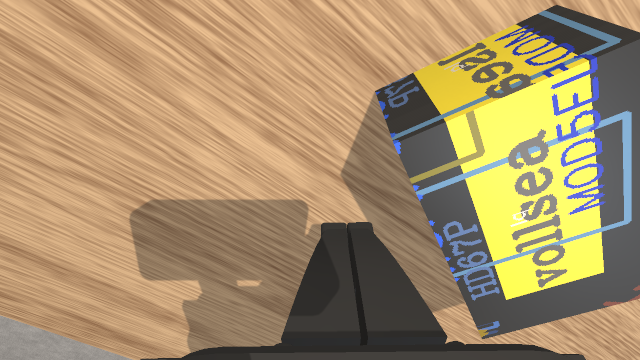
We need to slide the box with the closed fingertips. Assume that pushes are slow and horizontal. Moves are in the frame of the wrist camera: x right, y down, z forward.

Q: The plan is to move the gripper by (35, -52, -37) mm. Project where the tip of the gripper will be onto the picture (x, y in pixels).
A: (498, 46)

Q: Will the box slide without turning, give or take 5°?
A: No

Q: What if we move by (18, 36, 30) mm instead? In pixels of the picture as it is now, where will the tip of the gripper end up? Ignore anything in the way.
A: (382, 305)
